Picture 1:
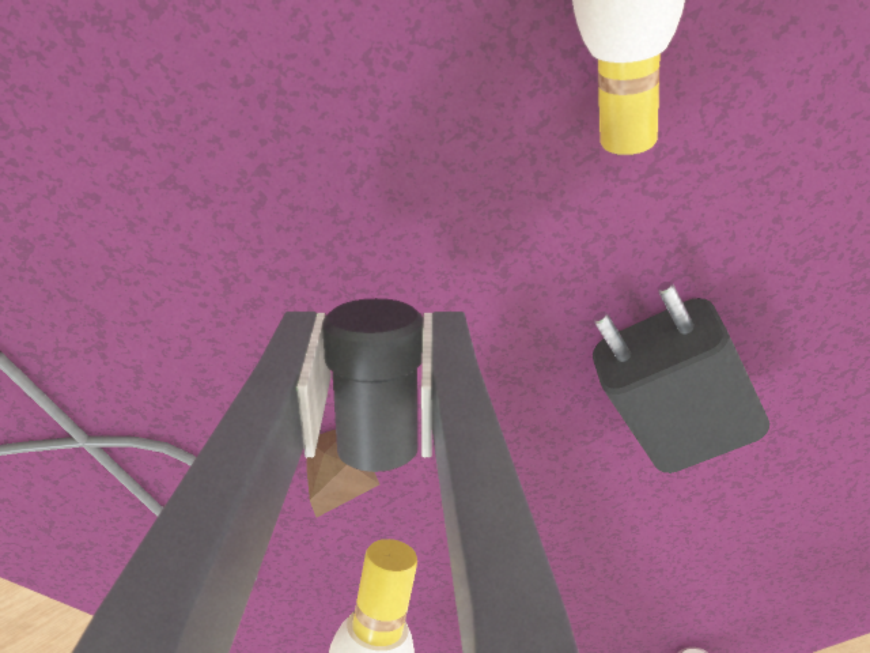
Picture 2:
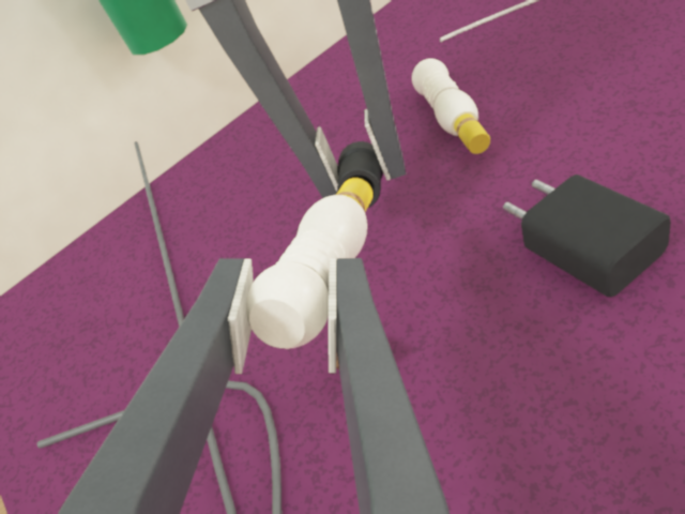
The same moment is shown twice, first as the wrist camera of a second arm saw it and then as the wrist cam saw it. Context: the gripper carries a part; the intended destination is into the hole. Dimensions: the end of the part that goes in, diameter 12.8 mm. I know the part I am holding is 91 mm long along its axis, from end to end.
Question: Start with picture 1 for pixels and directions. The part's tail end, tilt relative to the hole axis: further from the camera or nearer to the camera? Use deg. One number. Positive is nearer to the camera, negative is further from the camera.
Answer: 4
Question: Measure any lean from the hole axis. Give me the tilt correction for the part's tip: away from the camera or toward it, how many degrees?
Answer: Toward the camera, 4°
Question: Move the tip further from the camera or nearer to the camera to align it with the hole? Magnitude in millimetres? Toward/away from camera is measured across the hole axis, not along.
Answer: Further, 8.9 mm
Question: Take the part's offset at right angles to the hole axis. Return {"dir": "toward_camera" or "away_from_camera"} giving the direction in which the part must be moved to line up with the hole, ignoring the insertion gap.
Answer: {"dir": "away_from_camera"}
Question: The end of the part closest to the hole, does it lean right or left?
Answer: It leans right.
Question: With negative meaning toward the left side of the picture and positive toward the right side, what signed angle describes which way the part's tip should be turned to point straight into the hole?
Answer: -11°
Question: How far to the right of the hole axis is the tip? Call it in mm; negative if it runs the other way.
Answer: 2.6
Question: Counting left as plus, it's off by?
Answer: -2.6 mm
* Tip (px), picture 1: (392,554)
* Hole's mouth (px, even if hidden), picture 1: (377,449)
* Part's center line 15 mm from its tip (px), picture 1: (382,604)
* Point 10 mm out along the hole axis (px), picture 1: (379,483)
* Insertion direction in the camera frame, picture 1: [0.00, -0.91, -0.41]
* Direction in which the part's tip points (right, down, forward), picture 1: [0.18, -0.93, -0.33]
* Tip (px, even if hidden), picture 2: (357,192)
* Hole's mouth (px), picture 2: (358,190)
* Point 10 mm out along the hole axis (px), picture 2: (358,199)
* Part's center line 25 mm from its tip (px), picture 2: (340,219)
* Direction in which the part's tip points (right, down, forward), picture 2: [0.25, -0.47, 0.84]
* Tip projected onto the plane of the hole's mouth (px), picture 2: (358,170)
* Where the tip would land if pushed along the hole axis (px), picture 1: (389,470)
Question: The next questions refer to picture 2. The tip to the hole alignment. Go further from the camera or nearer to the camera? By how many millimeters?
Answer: Further, 9.2 mm
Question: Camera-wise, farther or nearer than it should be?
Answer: Nearer
